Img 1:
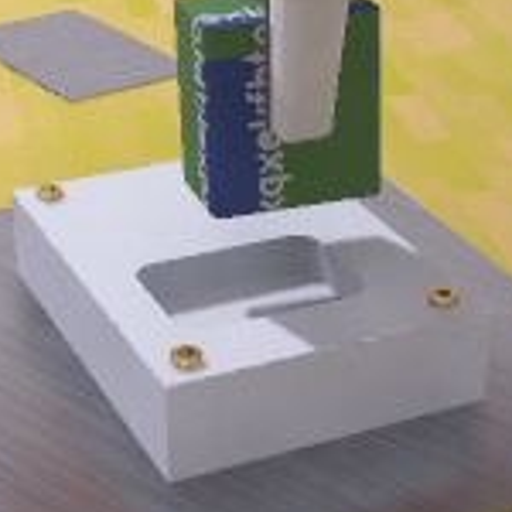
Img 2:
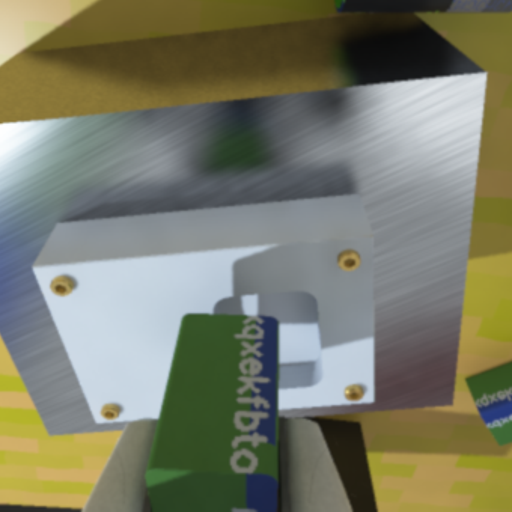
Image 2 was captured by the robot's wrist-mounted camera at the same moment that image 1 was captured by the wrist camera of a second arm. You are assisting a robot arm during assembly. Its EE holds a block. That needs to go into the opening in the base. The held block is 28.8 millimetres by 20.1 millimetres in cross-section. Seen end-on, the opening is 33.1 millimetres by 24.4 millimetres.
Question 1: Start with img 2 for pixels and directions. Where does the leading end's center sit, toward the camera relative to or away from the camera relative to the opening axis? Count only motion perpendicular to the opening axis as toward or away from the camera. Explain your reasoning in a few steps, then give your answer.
Img 2: leading end at [231, 361], opening at [270, 344]
Img 1: leading end at [281, 186], opening at [250, 279]
Let g be the gap along the axis, d the offset away from img 2's camera, and s the offset to the right in img 2
s ≈ -8.8 mm
In img 2 it looks 3.2 mm out along the axis: 0.75 g + 0.66 d + 0.03 s = 3.2
In img 1 it looks 5.2 mm across the axis (right is positive): -0.96 d + 0.29 s = 5.2
Solving: g = 11.7 mm, d = -8.1 mm
Answer: Toward
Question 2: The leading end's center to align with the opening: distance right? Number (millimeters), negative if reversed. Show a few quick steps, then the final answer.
Leading end at [231, 361], opening at [270, 344]
Gap along the axis ≈ 11.8 mm
Pushed straight in, it lands at [233, 320]
Its miss has a component of 36.8 px left
Scale that way ≈ 4.17 px/mm
Offset = 36.8 / 4.17 = 8.8 mm
Answer: 8.8
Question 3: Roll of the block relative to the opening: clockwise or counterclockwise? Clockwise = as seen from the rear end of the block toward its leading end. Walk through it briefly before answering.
Across its leading end, its midline runs from [185, 359] to [278, 364]
Matched to the opening, that would run from [186, 363] to [278, 360]
So it's rolled about 7° clockwise
Answer: Clockwise
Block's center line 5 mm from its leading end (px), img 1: [280, 157]
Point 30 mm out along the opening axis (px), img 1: [249, 106]
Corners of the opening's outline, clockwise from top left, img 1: [127, 268], [308, 231], [375, 291], [184, 334]
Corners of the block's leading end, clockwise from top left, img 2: [180, 311], [279, 315], [276, 406], [189, 402]
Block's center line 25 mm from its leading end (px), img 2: [218, 484]
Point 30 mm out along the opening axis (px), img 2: [274, 471]
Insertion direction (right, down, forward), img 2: [0.00, -0.47, 0.88]
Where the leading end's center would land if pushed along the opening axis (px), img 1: [281, 249]
